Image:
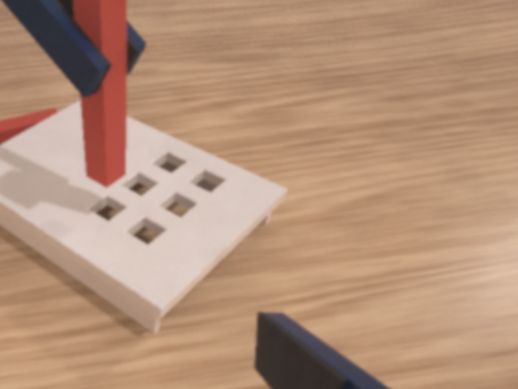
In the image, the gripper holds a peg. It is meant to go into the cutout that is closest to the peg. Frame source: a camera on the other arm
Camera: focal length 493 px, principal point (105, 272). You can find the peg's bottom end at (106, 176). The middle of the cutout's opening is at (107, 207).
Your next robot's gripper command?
It's lined up and straight, so push it straight in.
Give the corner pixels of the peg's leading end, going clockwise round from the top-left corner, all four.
(86, 177), (105, 164), (126, 175), (106, 188)
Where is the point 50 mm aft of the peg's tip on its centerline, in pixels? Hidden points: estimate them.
(101, 53)
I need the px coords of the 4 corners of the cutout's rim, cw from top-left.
(88, 208), (106, 194), (126, 206), (108, 220)
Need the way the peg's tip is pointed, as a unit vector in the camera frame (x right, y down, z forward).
[0.03, 0.67, 0.74]
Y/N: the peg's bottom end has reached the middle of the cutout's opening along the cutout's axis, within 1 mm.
No
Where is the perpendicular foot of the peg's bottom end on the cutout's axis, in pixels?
(106, 176)
